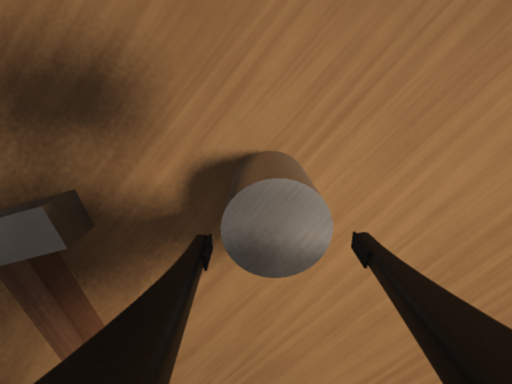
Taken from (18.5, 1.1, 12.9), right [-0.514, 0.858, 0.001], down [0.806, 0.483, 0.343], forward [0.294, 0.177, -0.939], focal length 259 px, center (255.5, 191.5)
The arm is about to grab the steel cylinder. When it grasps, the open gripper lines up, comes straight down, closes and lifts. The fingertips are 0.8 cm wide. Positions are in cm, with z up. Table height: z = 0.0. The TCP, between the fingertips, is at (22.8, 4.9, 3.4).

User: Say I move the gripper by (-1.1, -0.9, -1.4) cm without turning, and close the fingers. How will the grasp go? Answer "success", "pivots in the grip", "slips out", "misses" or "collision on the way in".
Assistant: success
